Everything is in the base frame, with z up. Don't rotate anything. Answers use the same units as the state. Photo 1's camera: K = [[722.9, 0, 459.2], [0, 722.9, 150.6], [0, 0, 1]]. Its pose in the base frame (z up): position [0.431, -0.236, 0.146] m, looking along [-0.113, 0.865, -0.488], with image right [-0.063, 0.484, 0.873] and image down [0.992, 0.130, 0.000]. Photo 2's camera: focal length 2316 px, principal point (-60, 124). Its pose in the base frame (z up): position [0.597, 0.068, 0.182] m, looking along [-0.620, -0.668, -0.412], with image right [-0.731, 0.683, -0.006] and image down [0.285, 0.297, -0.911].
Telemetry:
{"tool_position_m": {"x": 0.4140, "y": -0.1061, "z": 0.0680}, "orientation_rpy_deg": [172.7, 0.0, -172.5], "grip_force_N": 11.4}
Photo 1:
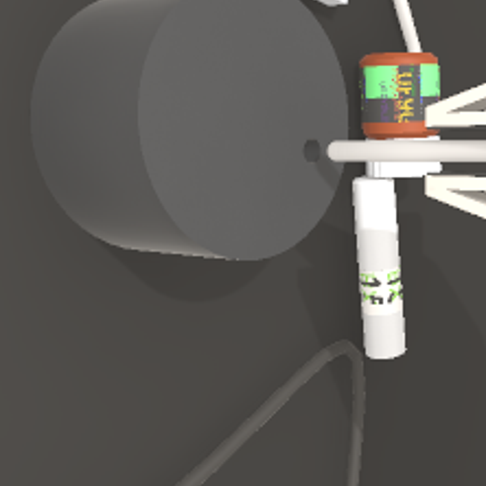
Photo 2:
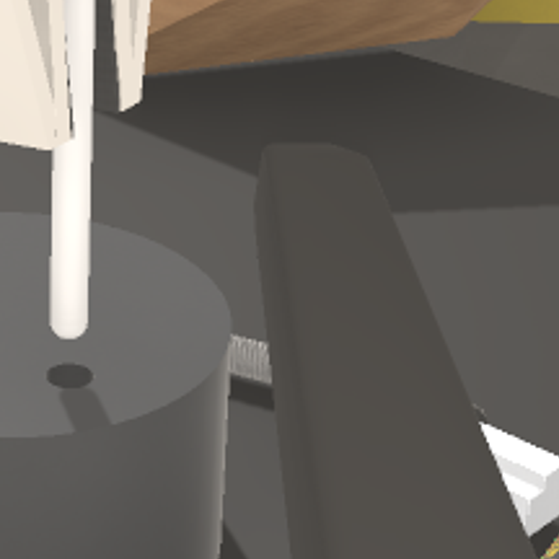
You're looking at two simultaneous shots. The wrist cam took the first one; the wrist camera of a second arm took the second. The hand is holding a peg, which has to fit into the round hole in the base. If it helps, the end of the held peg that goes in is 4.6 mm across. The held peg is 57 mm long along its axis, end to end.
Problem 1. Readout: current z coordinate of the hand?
0.0680 m
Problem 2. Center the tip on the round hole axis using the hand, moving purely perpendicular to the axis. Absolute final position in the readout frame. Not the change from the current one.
{"x": 0.4140, "y": -0.1058, "z": 0.0680}
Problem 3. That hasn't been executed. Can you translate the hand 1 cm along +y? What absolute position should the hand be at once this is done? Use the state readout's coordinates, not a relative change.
{"x": 0.4140, "y": -0.0961, "z": 0.0680}
